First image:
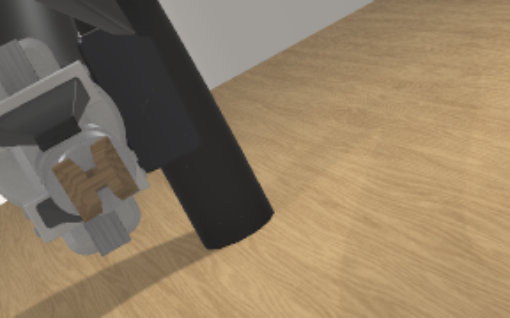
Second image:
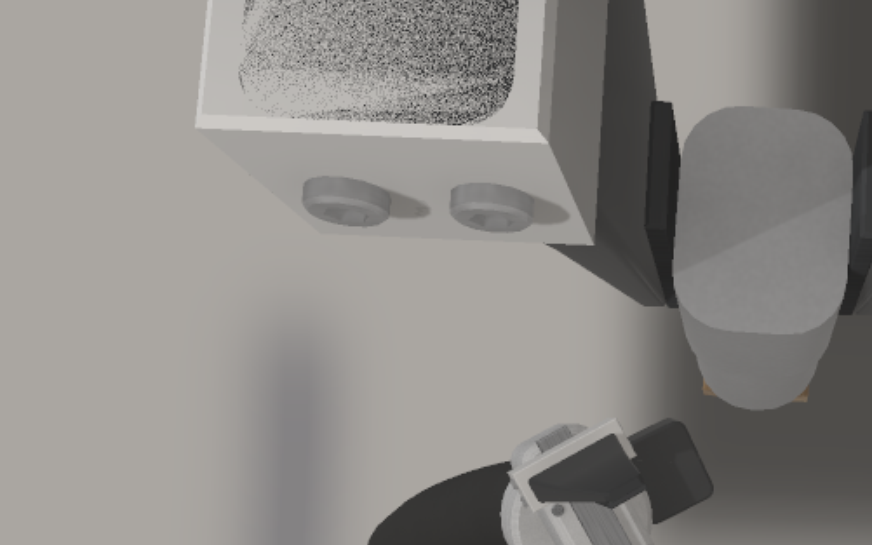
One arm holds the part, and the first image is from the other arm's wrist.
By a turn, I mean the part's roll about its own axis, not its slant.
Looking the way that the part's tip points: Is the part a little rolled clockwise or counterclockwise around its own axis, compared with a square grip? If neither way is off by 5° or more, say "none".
none
